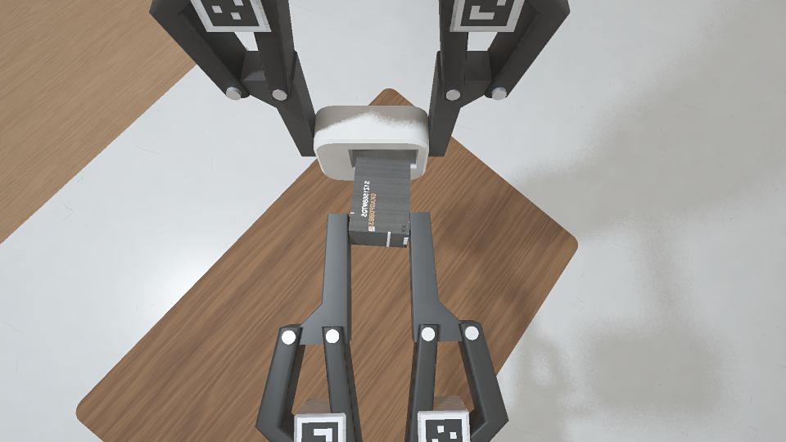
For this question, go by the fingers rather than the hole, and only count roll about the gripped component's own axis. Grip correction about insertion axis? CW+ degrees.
-4.1°

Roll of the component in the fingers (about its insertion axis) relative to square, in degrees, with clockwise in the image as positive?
4.1°

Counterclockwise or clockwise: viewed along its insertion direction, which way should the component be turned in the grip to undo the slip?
It should be turned counterclockwise in the grip.

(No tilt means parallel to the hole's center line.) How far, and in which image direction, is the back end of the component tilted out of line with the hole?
2.4° to the left

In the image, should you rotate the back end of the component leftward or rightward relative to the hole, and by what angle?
Rightward, 2.4°

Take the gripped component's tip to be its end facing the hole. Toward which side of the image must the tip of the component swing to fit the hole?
Left

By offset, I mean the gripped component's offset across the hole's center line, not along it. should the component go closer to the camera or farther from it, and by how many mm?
closer to the camera, 3.0 mm

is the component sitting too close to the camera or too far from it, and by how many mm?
too far from the camera, 3.0 mm

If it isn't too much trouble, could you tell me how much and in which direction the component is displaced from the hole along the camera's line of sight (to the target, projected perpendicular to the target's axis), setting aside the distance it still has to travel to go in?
3.0 mm away from the camera

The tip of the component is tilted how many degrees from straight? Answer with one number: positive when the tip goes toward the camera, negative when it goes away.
-13.4°

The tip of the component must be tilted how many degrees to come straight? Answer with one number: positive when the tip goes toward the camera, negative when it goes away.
+13.4°

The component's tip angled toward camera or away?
away

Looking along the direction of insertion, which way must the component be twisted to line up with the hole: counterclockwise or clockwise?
counterclockwise

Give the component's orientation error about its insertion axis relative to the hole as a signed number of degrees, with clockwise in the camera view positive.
3.4°

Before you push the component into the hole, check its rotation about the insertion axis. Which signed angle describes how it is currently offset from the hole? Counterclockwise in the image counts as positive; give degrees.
-3.4°
